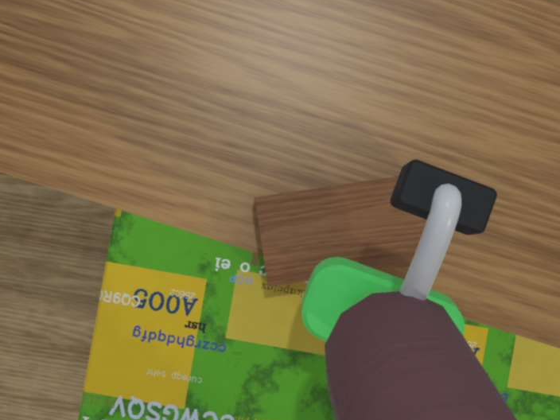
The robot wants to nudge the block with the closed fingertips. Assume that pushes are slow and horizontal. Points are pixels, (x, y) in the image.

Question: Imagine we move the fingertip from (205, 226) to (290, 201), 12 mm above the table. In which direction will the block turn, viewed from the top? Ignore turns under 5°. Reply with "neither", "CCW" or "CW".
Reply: CW
